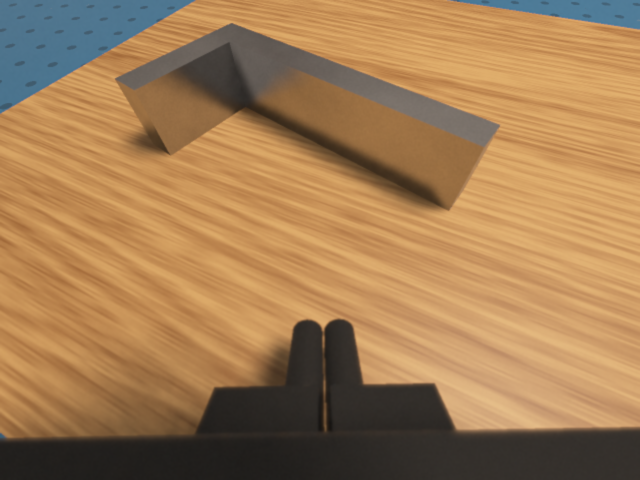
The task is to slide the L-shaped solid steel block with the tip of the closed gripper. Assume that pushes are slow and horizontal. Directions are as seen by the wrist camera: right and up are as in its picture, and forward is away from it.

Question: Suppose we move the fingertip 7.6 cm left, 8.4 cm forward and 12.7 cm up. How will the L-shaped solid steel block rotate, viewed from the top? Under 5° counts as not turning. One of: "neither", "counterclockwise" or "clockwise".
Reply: clockwise

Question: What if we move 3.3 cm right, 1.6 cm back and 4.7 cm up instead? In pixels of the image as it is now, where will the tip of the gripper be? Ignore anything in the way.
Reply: [474, 142]

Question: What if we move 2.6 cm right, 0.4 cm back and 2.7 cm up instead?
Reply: [422, 235]

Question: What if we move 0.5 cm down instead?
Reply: [323, 350]

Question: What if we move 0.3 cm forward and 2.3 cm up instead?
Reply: [323, 251]
